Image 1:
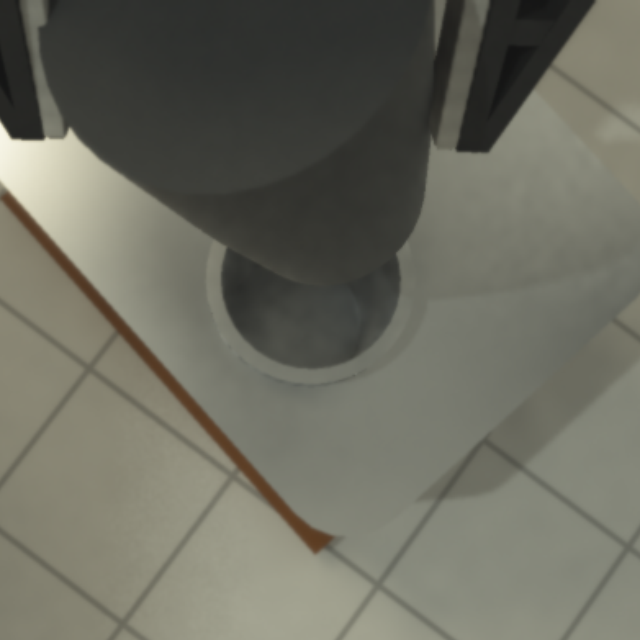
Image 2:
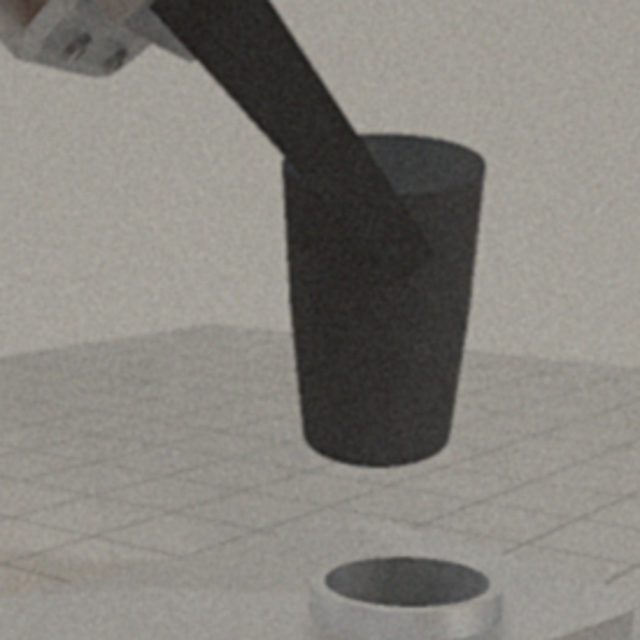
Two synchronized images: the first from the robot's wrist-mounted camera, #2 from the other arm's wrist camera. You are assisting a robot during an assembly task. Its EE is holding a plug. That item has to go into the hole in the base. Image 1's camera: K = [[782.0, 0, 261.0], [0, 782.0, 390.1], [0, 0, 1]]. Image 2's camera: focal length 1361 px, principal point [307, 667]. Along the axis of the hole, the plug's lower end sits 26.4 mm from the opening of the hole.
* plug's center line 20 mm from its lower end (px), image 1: [294, 127]
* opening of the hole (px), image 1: [311, 279]
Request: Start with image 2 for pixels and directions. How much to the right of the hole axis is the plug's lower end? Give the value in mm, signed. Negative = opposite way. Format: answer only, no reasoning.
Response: -5.9
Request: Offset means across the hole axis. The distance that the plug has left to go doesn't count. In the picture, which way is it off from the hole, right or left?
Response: left
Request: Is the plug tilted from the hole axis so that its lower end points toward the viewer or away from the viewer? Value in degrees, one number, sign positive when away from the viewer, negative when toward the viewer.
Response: +15.8
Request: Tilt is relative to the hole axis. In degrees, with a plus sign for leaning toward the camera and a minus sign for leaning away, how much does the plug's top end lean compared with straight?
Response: +15.8°
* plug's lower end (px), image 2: [376, 432]
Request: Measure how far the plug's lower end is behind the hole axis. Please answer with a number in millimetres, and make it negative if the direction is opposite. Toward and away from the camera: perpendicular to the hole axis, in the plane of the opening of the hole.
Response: -0.5
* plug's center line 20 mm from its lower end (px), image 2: [379, 320]
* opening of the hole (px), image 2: [406, 580]
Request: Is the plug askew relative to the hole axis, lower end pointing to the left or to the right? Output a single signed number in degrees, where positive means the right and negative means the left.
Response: -0.5
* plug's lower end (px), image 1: [326, 190]
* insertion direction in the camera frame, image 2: [0.00, 0.93, 0.36]
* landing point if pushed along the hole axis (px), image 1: [309, 243]
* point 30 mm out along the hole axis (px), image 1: [331, 227]
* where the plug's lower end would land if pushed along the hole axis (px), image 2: [373, 580]
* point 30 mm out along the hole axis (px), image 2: [412, 411]
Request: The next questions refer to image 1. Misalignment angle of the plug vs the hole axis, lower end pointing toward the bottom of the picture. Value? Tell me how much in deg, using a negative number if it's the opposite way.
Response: +0.5
